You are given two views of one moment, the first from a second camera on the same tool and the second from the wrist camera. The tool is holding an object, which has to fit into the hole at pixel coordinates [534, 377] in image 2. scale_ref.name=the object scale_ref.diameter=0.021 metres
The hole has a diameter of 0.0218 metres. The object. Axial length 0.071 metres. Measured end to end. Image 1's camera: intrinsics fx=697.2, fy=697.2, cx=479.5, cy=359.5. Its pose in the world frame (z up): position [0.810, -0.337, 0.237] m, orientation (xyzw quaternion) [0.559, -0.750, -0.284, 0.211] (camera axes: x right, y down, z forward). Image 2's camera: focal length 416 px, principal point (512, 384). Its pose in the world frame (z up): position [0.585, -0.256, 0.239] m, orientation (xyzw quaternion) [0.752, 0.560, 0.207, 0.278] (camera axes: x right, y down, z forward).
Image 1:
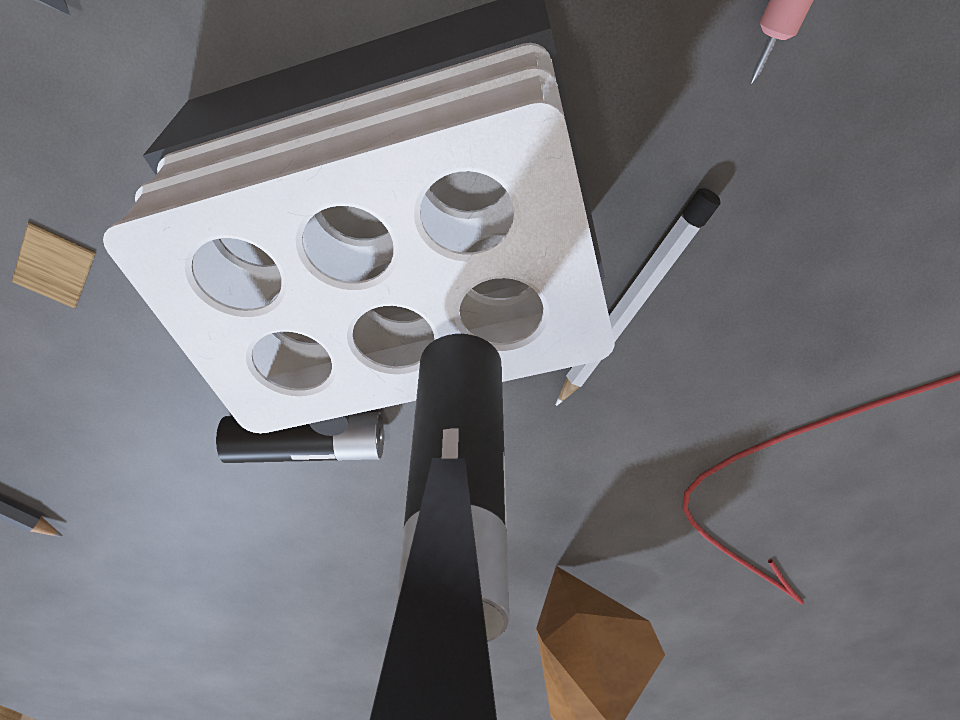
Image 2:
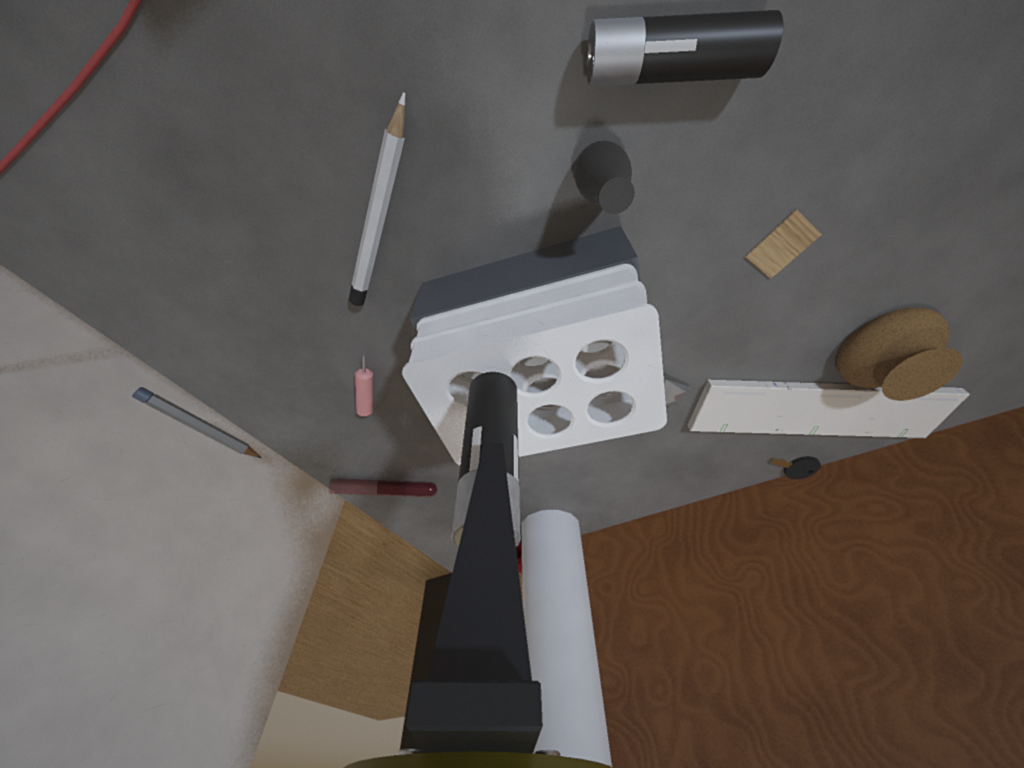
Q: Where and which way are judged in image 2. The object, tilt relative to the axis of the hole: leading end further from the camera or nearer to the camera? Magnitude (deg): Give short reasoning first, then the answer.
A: If it were straight, the object would be seen about 41° from end-on
It's seen about 41° from end-on
Its rear end leans 41 - 41 = 0°
Answer: 0°
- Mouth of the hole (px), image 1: (393, 340)
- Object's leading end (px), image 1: (460, 363)
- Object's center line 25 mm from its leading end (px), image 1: (458, 437)
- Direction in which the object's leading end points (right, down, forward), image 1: [0.00, -0.67, 0.74]
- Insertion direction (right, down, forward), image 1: [0.00, -0.66, 0.75]
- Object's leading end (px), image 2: (493, 390)
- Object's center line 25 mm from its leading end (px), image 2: (491, 432)
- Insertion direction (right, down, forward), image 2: [0.00, -0.65, 0.76]
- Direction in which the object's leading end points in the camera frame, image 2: [0.00, -0.64, 0.77]
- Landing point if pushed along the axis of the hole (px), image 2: (494, 376)
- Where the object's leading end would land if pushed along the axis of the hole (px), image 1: (461, 341)
